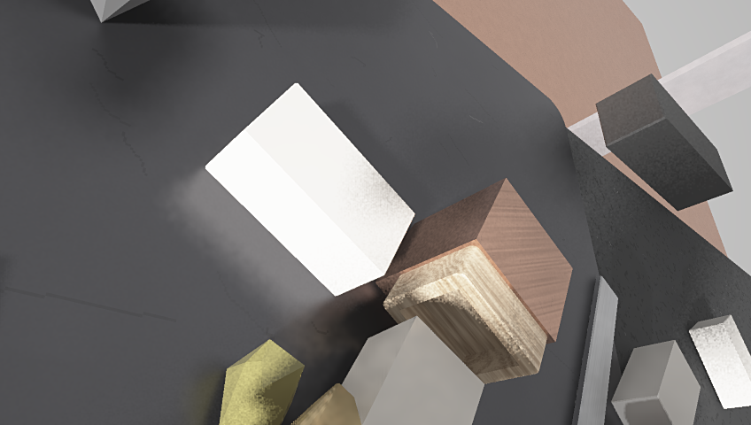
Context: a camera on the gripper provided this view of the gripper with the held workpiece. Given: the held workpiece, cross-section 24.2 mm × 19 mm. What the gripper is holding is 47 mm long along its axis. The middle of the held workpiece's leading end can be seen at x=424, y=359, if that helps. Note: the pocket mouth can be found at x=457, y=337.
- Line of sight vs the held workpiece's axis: 54 degrees
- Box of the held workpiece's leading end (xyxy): [368, 314, 484, 399]
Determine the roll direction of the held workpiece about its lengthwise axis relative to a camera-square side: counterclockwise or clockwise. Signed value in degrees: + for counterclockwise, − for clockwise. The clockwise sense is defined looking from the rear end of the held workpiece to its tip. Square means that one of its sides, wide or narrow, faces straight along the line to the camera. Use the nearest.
-30
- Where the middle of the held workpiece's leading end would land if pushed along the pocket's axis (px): x=433, y=341
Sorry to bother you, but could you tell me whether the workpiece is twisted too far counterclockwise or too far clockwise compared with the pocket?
Counterclockwise
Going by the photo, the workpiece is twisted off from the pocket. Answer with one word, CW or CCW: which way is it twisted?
CCW
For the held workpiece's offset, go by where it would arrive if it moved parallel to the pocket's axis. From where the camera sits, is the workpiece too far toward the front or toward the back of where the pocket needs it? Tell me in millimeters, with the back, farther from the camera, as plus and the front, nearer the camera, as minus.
+6 mm
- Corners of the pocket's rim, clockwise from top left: x=398, y=310, x=458, y=288, x=519, y=365, x=456, y=379
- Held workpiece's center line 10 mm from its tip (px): x=410, y=391
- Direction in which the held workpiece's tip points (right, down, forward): [0.40, -0.55, 0.73]
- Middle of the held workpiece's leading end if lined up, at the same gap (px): x=449, y=356
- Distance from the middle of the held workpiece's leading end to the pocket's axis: 7 mm
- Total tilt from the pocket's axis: 1 degree
